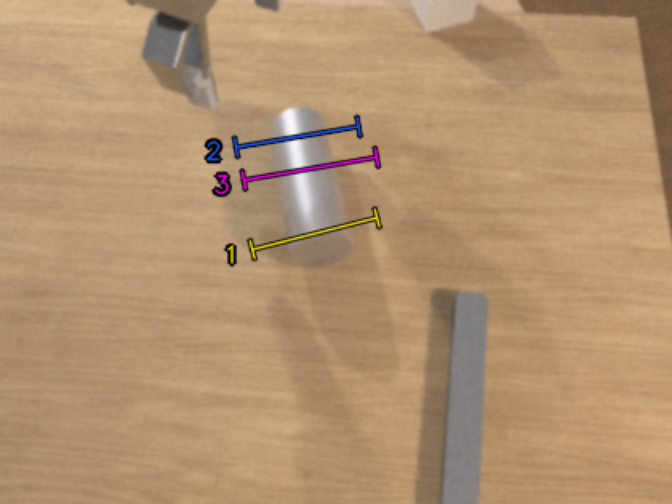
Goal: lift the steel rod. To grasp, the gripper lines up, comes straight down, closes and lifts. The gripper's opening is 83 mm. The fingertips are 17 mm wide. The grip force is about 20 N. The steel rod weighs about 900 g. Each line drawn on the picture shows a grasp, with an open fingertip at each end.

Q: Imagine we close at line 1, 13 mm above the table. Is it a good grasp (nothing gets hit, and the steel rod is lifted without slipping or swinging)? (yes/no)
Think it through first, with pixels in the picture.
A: Open fingertips: (252, 249) and (376, 217)
Way in: clear.
The fingers overlap it by 26 mm from their tips.
Width at the pads: 41 mm
Once gripped, the pads press on it about 10° from head-on.
Weight: about 900 g
Center of mass: (308, 187), 31 mm horizontally from the middle of where it's gripped
That's more twist than the pads can resist.
Answer: no
